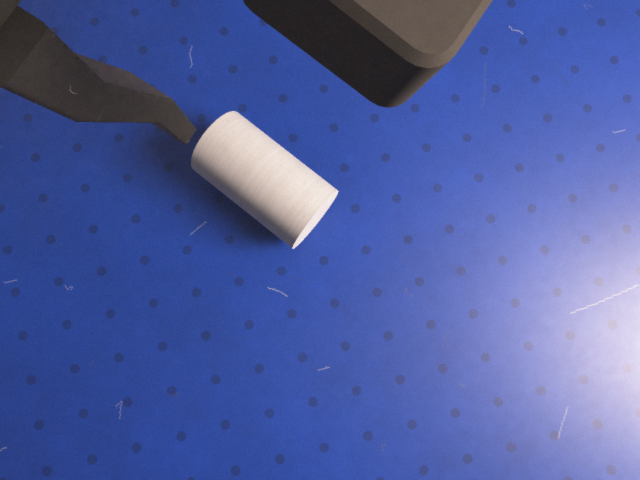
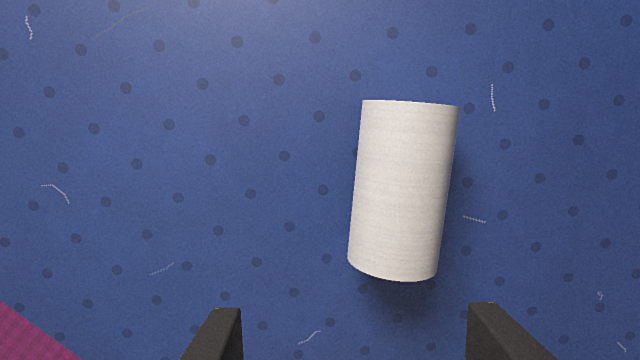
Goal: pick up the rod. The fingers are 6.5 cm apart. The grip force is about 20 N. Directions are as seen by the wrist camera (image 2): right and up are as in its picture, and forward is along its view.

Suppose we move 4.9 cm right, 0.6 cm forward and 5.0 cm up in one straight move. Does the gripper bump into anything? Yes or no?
No

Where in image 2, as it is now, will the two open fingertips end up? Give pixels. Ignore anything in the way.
(407, 169) and (618, 165)

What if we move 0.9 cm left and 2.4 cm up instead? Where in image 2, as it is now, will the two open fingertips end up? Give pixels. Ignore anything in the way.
(210, 258) and (434, 254)

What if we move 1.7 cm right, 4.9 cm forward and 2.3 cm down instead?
(306, 343) and (459, 339)

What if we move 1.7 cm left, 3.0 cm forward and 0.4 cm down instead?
(214, 316) and (388, 312)

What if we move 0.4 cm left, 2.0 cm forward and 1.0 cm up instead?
(244, 286) and (432, 282)
